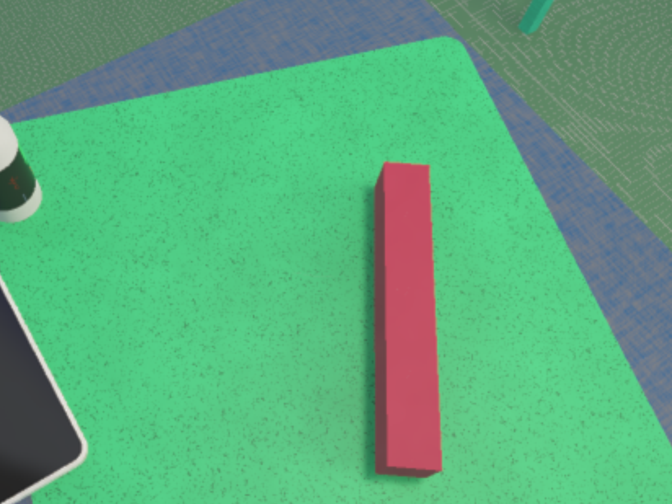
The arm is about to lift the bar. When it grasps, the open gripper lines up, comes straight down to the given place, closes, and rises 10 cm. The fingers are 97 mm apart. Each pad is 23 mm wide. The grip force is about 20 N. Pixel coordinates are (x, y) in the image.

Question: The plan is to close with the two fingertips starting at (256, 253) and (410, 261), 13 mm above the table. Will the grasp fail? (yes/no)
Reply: yes
